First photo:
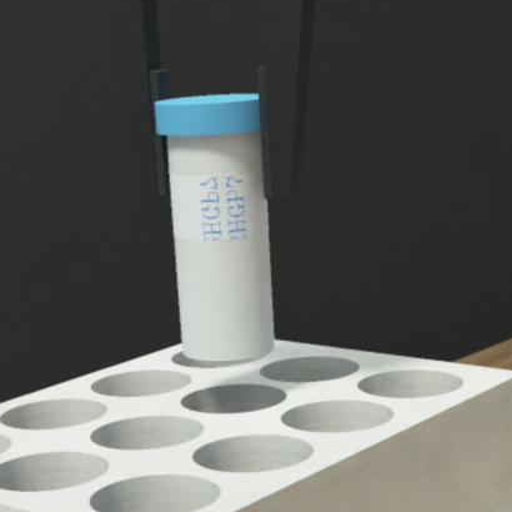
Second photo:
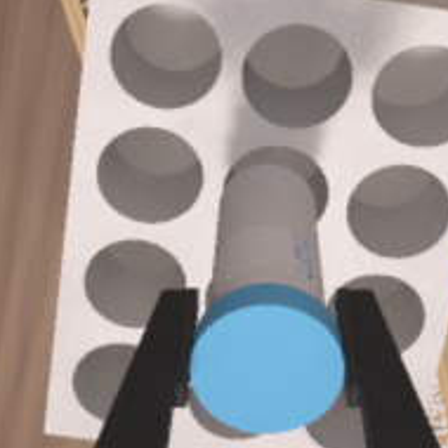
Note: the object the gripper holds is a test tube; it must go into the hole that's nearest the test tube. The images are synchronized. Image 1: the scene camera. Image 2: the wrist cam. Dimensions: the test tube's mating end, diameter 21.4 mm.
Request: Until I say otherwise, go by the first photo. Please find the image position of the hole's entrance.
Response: (233, 398)
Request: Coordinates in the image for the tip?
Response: (228, 353)
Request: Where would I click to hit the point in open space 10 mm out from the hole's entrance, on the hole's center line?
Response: (230, 357)
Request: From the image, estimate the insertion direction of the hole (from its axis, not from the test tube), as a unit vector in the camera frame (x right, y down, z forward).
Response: [0.06, 0.95, 0.30]
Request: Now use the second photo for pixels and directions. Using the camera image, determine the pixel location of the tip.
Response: (267, 205)
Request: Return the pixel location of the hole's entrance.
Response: (275, 194)
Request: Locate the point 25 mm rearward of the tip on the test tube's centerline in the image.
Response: (267, 265)
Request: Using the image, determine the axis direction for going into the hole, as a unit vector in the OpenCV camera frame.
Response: [0.00, -0.33, 0.94]
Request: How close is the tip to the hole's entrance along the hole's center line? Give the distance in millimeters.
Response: 10.1 mm
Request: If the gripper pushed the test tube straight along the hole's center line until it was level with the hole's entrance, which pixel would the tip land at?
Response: (267, 184)
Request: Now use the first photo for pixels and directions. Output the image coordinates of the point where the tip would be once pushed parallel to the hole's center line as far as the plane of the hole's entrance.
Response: (231, 395)
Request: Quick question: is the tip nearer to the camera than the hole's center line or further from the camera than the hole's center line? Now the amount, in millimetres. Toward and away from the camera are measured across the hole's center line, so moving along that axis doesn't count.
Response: 3.1 mm further
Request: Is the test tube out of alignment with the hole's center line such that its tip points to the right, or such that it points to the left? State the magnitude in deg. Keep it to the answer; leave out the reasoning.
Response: 0°
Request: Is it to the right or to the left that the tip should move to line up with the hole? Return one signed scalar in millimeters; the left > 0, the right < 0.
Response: -0.4
